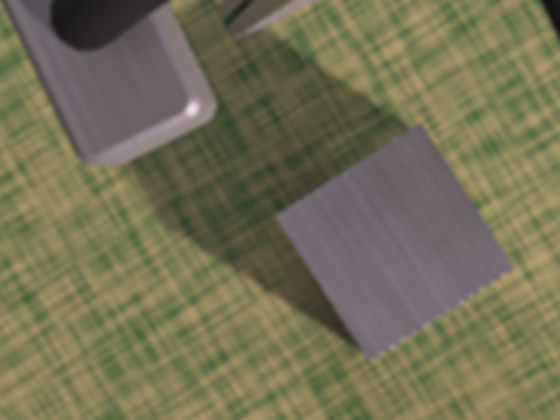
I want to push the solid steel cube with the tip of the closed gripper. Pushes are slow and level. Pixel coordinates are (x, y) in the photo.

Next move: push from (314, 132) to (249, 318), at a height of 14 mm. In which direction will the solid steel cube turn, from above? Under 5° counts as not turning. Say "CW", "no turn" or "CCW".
CCW

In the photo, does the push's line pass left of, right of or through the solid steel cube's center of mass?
Left of it

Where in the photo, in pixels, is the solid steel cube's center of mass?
(396, 244)

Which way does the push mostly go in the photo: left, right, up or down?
down
